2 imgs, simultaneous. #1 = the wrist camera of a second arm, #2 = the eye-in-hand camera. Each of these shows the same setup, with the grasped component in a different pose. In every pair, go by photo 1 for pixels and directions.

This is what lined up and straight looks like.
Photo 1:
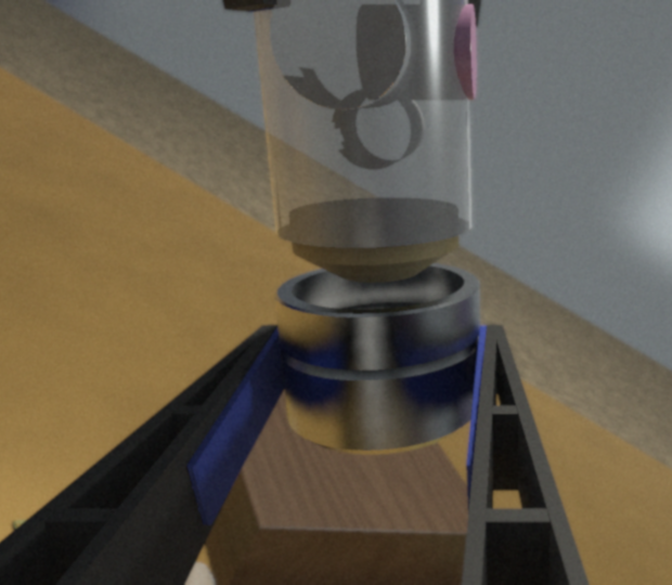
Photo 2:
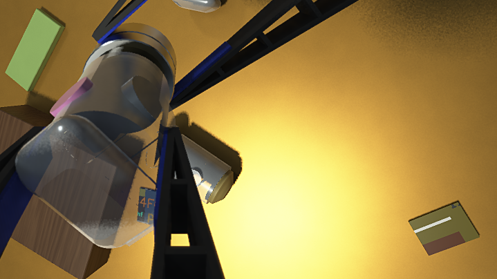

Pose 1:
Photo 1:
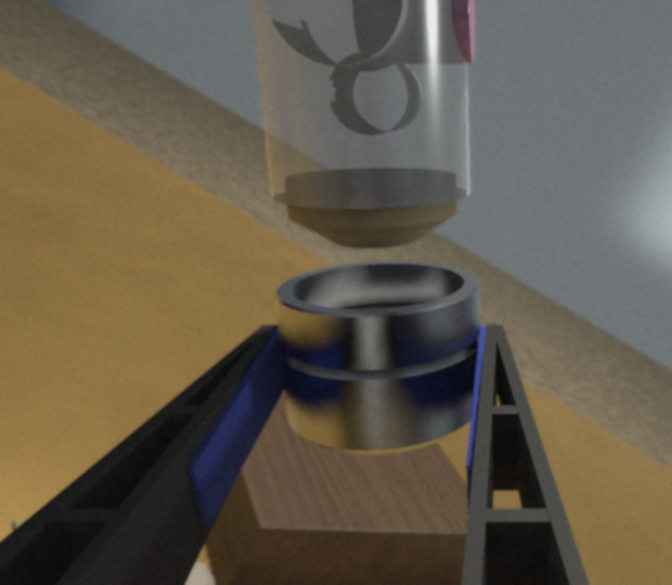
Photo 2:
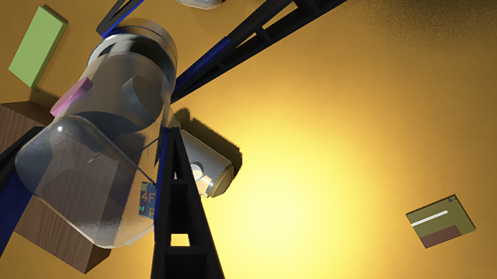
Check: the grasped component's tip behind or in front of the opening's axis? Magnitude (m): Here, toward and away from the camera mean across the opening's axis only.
behind, 0.0002 m
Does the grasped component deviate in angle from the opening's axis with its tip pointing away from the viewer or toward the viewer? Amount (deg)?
toward, 0.3 deg
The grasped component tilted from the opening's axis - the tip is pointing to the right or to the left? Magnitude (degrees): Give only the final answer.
left, 0.1 deg
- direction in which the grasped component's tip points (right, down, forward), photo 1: [0.00, 0.96, 0.27]

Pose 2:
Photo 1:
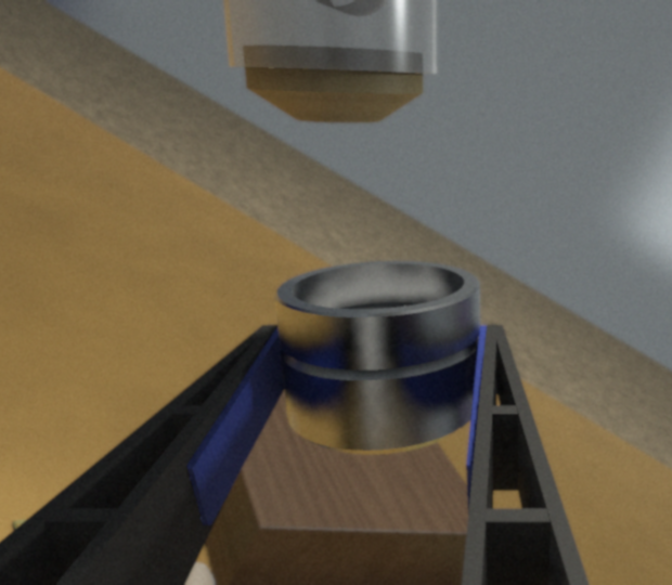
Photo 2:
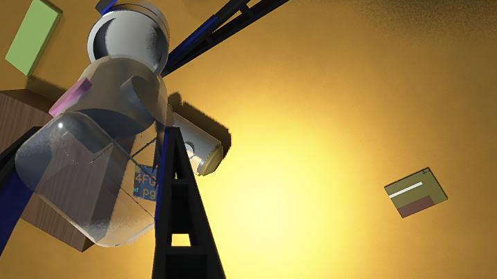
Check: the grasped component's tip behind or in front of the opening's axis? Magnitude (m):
behind, 0.0037 m
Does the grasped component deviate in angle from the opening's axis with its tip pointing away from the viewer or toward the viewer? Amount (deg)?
away, 1.6 deg
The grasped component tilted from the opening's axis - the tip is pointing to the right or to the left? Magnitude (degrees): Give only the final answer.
left, 1.5 deg
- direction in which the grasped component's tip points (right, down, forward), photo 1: [-0.03, 0.95, 0.30]

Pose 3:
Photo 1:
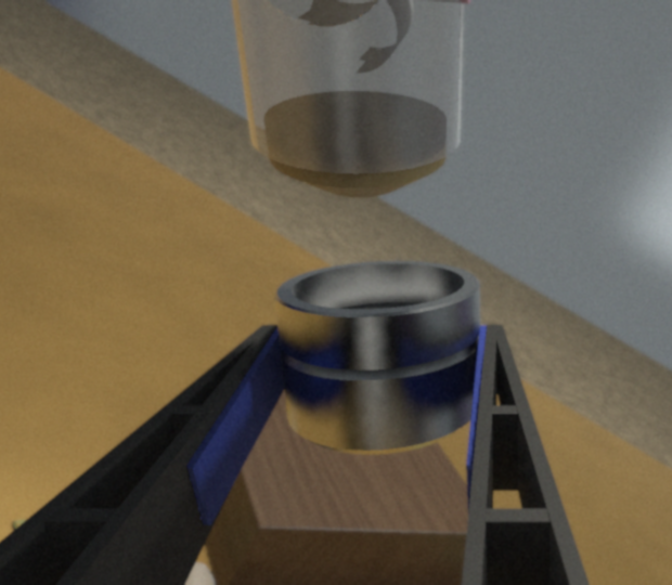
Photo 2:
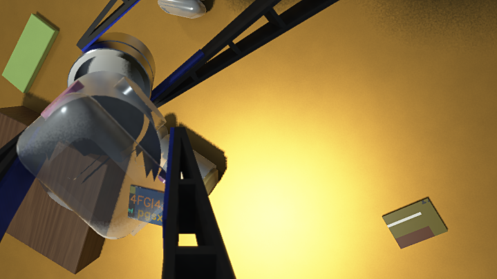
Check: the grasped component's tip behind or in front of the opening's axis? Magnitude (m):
in front, 0.0001 m
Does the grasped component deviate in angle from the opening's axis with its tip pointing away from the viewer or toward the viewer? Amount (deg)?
away, 16.2 deg
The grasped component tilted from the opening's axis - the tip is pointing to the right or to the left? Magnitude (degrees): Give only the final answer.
left, 0.6 deg
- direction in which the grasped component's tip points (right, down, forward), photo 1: [-0.07, 0.85, 0.53]

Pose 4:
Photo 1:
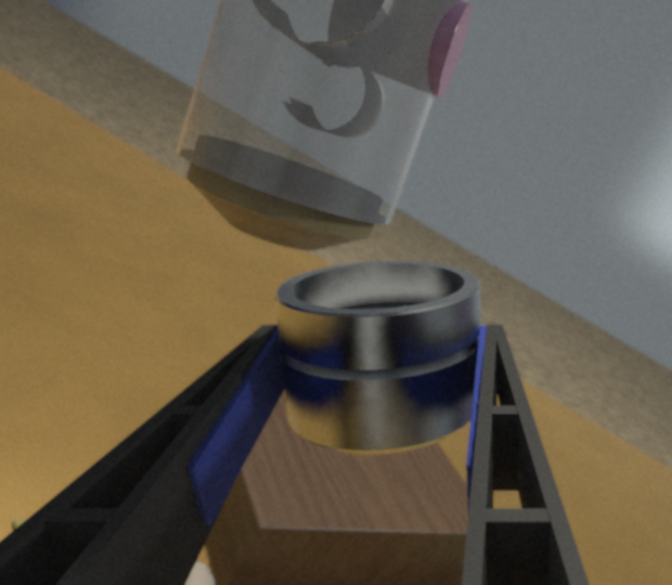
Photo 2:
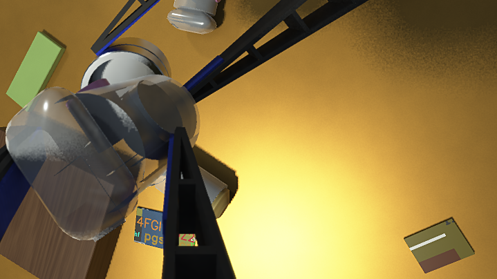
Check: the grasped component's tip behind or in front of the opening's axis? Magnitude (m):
in front, 0.0053 m
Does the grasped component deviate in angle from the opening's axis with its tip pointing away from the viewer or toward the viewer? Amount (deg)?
toward, 1.3 deg
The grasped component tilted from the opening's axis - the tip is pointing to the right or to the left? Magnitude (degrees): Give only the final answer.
left, 21.9 deg
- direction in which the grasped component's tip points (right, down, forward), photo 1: [-0.35, 0.92, 0.14]

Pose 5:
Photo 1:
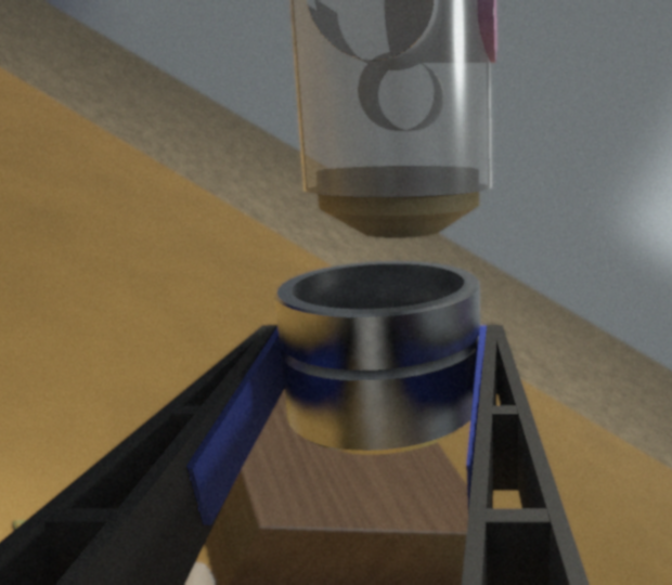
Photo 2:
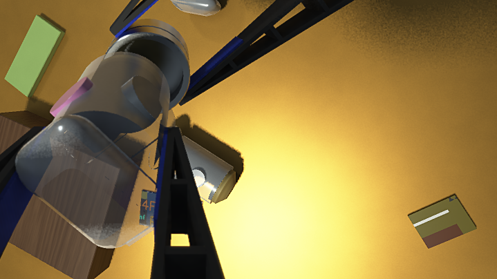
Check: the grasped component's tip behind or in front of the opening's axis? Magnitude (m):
behind, 0.0045 m
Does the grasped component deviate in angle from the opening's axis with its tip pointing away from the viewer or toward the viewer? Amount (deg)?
toward, 2.5 deg
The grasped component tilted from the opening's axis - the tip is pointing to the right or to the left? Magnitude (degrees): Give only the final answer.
left, 0.4 deg
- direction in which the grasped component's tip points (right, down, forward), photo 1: [0.00, 0.97, 0.24]
